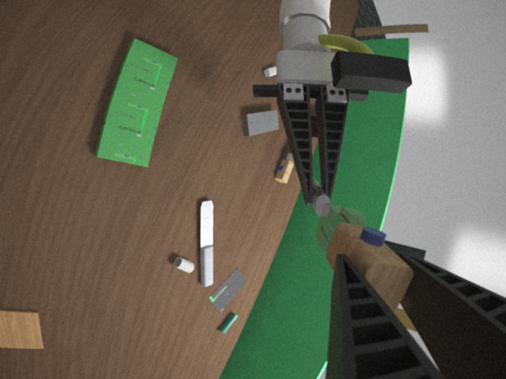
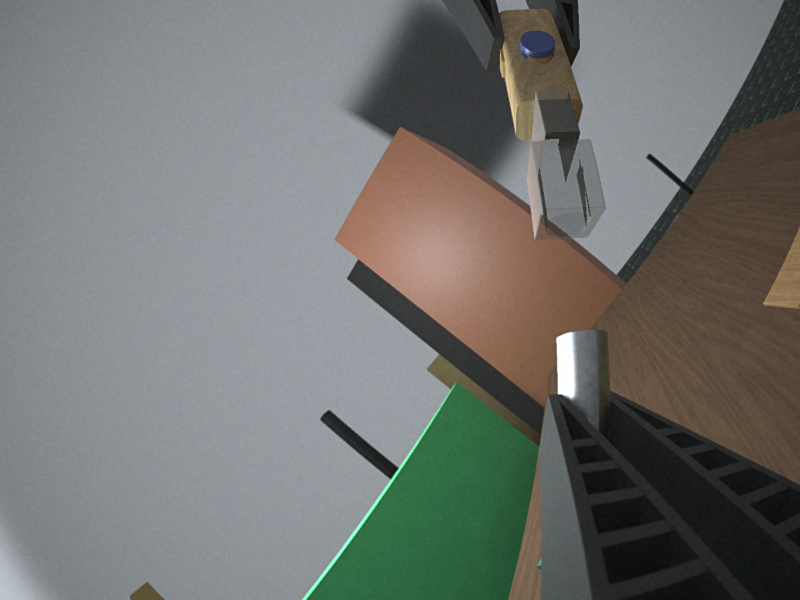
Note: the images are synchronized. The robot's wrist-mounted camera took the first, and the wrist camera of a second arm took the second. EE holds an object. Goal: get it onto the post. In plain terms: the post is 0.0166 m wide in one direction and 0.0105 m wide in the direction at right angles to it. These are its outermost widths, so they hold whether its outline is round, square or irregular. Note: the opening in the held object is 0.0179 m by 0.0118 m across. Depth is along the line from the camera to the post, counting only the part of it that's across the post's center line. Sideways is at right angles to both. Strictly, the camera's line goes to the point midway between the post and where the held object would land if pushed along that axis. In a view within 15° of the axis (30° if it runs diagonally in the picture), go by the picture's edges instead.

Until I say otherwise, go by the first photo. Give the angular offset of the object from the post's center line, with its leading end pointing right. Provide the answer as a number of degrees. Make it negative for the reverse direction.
-1
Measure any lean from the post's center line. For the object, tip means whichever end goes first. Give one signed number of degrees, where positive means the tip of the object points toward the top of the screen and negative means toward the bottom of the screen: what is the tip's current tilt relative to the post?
-2
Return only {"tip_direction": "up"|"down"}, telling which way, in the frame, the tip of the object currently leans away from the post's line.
{"tip_direction": "down"}
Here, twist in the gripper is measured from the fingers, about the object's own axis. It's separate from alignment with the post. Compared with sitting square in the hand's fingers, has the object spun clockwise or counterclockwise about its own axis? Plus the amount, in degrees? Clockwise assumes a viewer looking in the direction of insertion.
clockwise, 12 degrees
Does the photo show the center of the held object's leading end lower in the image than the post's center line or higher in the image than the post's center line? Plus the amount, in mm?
lower, 1.6 mm
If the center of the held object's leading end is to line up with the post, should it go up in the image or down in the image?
up
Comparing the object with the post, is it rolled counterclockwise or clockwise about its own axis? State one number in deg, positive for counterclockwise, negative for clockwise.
-12
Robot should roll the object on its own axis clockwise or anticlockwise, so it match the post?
anticlockwise
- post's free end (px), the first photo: [322, 206]
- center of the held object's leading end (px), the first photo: [331, 222]
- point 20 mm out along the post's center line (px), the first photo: [328, 214]
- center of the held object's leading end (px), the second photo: [567, 225]
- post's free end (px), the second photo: [581, 335]
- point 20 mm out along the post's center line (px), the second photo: [574, 257]
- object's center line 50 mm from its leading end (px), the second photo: [539, 83]
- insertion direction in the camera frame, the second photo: [-0.02, 0.97, -0.22]
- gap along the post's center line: 29.7 mm
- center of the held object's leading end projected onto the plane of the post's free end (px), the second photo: [578, 336]
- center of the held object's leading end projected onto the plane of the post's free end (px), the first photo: [322, 208]
